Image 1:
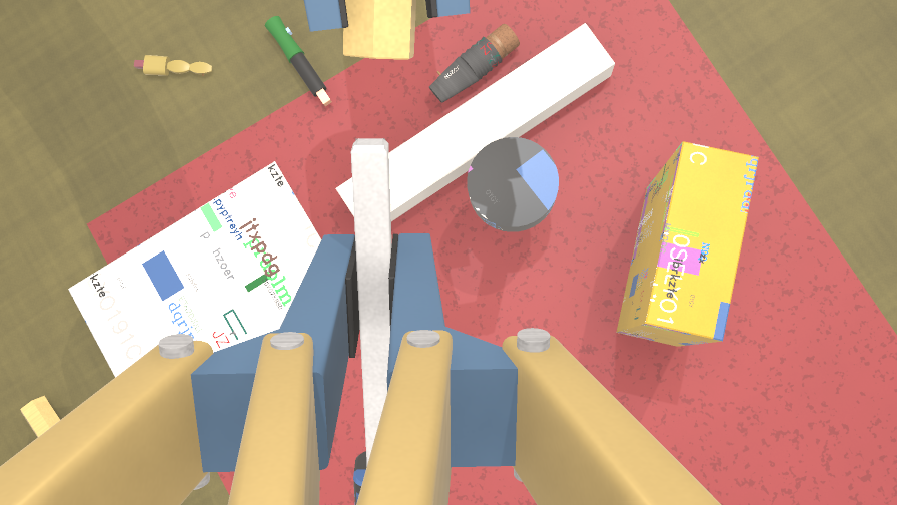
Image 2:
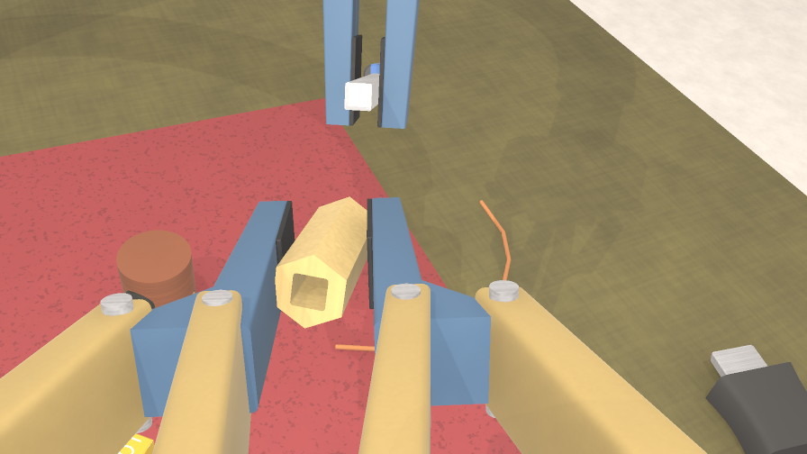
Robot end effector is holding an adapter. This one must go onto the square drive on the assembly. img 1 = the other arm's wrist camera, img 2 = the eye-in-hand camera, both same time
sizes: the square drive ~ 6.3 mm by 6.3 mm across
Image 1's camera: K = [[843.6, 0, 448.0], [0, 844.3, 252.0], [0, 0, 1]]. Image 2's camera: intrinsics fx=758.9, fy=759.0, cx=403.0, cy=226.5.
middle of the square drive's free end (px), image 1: (369, 142)
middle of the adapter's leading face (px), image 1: (379, 56)
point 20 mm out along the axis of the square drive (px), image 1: (365, 26)
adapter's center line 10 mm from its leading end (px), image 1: (380, 5)
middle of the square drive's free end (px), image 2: (357, 97)
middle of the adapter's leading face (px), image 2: (345, 227)
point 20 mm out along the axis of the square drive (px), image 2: (347, 103)
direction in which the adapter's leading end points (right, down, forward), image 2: [0.12, -0.34, 0.93]
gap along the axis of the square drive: 10 mm
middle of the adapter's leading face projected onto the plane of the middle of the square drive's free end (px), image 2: (350, 218)
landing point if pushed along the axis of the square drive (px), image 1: (380, 103)
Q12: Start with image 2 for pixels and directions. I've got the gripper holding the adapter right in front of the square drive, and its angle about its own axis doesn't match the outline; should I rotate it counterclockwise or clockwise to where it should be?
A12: Rotate it 6° counterclockwise.
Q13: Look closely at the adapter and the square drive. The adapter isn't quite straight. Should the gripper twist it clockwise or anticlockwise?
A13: anticlockwise
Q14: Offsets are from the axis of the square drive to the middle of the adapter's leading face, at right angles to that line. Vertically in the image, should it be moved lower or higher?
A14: Higher
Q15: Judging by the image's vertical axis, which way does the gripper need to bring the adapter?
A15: Up
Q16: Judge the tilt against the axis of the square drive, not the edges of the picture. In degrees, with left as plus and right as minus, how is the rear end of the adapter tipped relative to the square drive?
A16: +4°
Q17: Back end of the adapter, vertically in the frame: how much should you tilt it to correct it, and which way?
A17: 7°, up
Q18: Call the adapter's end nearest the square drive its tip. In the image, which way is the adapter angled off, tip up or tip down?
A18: Tip up
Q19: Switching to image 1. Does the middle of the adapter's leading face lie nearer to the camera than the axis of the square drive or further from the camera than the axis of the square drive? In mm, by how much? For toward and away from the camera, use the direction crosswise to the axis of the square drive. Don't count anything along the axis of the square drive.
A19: further, 29 mm
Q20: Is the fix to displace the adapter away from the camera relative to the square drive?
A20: No
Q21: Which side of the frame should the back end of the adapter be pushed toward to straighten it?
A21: Left
